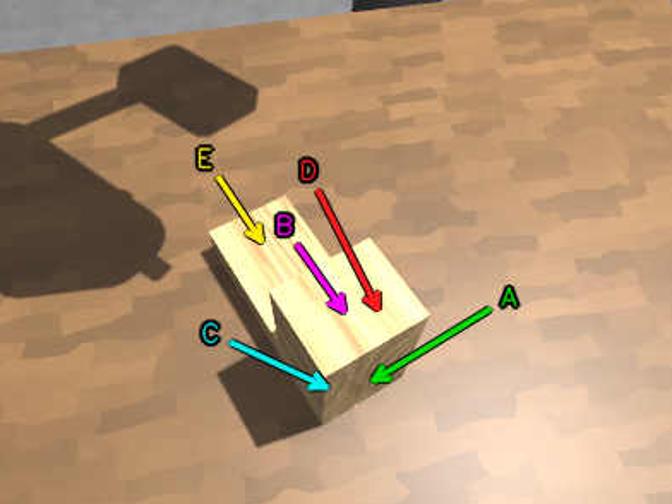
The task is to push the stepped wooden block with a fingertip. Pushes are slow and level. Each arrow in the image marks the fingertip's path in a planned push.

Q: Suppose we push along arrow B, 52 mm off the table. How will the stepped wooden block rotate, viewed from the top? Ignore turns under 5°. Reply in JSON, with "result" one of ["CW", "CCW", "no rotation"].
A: {"result": "no rotation"}
